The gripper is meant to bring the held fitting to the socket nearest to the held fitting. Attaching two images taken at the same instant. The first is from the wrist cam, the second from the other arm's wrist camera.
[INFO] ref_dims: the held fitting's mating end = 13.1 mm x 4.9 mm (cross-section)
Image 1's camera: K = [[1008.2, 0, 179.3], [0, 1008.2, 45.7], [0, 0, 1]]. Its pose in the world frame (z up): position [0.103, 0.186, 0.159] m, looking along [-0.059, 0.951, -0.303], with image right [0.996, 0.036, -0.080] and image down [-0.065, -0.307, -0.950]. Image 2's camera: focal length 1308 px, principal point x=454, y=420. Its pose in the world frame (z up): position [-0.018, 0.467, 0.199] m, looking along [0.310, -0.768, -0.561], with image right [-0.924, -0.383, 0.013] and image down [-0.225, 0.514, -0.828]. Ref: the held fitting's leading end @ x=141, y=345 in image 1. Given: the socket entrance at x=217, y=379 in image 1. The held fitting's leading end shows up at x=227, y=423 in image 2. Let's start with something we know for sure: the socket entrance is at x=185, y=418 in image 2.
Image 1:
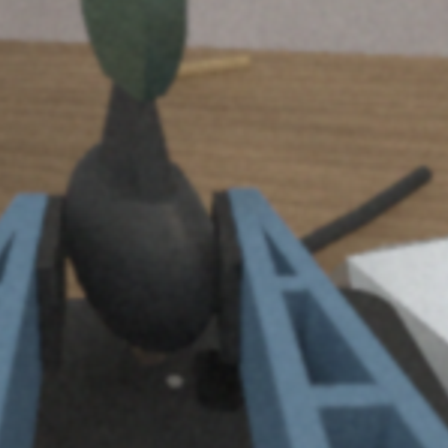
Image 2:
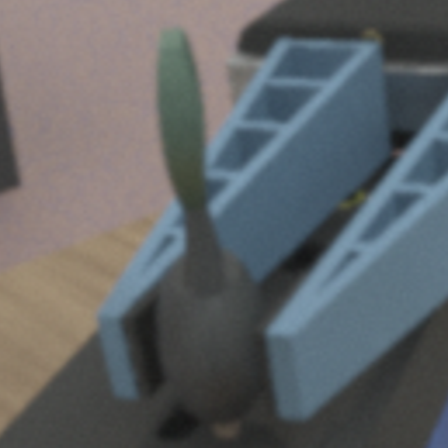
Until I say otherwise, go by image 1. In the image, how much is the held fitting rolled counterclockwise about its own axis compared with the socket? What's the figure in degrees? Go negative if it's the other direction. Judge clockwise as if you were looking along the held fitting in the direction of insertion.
+22

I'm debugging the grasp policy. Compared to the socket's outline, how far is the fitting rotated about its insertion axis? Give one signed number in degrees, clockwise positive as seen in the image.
-22°

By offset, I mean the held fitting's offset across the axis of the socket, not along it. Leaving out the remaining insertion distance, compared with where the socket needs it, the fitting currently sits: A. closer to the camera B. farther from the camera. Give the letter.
B

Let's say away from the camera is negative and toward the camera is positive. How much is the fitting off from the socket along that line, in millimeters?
-3.8 mm

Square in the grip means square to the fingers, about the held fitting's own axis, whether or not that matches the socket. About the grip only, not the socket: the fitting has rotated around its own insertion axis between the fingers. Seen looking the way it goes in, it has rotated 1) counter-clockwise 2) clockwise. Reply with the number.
1

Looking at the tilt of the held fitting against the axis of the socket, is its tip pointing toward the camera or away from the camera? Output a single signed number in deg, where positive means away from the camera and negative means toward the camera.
+3

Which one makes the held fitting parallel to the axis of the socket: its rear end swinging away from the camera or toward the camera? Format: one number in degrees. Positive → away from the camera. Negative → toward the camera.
+3
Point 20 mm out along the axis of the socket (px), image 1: x=218, y=253
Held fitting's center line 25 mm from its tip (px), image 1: x=136, y=191
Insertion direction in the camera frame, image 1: [0.00, 0.96, 0.30]
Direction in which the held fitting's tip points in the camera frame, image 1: [0.01, 0.94, 0.34]
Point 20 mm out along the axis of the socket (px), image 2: x=164, y=318
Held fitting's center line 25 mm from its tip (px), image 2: x=207, y=289
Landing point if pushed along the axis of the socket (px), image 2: x=230, y=438
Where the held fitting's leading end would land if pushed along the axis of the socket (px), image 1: x=141, y=364

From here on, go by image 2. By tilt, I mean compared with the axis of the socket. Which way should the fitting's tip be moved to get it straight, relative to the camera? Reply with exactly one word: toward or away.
away
